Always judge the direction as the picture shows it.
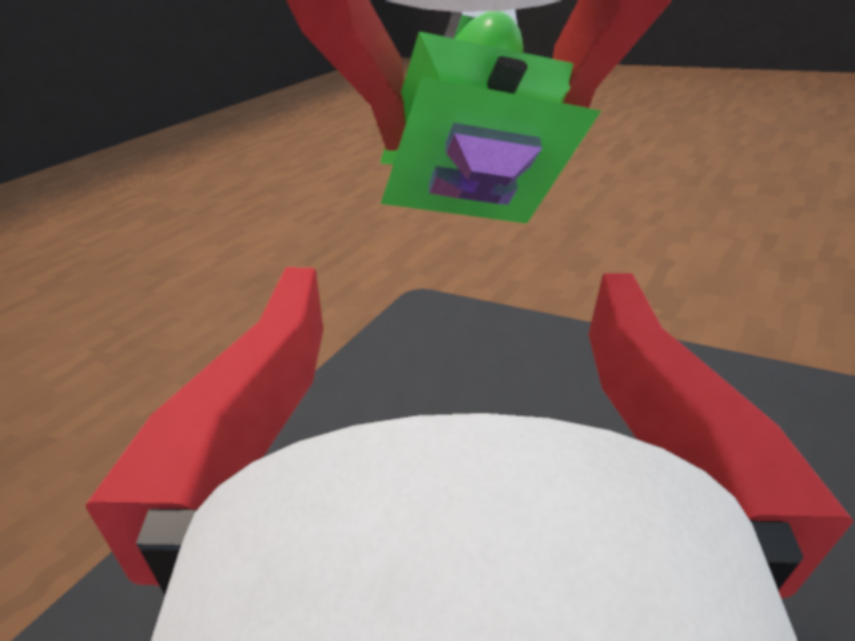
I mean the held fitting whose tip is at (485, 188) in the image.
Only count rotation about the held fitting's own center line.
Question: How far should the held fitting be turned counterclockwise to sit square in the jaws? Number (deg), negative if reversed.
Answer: 19

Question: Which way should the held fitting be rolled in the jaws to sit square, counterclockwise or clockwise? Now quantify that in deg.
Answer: counterclockwise, 19°
